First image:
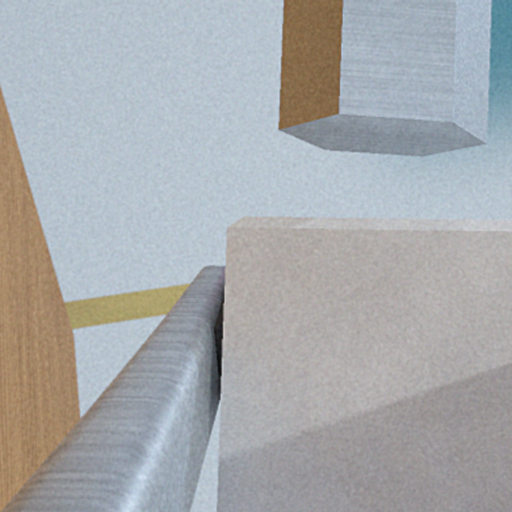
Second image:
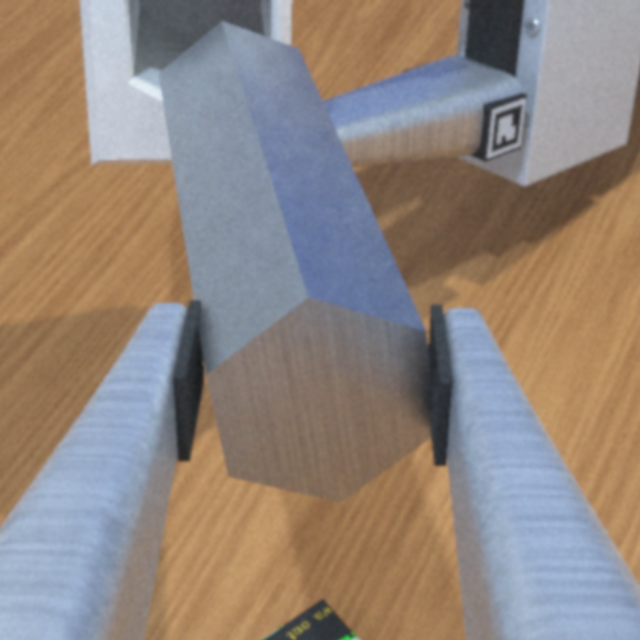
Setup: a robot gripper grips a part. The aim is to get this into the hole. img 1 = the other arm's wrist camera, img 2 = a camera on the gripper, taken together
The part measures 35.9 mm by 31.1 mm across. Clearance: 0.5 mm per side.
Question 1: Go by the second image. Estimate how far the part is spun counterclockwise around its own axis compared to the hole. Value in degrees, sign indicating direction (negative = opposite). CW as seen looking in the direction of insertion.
9
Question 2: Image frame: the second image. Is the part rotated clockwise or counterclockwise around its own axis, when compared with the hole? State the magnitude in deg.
Counterclockwise, 9°
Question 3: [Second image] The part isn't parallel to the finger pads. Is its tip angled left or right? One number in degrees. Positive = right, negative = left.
-10
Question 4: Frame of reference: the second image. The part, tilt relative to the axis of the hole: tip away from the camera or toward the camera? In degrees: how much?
Away, 1°
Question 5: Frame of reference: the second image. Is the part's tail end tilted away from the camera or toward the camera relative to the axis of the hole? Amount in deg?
Toward, 1°
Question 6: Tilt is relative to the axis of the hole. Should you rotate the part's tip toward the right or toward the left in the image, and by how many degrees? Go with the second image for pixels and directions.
Toward the right, 4°
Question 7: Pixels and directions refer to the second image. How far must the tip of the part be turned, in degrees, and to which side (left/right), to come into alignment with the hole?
4 degrees, right
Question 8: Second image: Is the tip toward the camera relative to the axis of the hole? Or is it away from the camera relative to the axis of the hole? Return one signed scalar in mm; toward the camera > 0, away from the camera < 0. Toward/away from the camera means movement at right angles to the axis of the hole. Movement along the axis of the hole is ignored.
-7.7
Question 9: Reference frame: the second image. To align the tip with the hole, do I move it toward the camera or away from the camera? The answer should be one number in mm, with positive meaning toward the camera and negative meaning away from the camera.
7.7
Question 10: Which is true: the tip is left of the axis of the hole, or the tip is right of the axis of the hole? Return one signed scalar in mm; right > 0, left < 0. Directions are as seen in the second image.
7.0
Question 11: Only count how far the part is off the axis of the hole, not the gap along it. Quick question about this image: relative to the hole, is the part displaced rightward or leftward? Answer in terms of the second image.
It's displaced rightward.
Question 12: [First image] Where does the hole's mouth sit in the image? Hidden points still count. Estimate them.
(426, 239)
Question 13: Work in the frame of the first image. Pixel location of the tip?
(384, 137)
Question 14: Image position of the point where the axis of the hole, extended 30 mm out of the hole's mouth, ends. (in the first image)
(428, 74)
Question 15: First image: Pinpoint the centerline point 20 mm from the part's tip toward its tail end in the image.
(388, 21)
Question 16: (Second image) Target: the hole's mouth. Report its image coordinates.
(201, 42)
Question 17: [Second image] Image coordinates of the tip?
(235, 99)
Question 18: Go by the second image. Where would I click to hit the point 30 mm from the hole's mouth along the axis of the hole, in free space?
(202, 90)
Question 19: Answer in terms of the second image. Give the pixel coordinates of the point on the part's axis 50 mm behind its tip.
(263, 193)
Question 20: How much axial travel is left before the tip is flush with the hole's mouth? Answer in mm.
16.4 mm
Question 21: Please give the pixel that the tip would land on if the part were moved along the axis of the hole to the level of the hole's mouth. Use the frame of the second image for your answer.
(233, 73)
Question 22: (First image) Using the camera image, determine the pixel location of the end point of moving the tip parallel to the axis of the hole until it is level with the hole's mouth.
(382, 231)
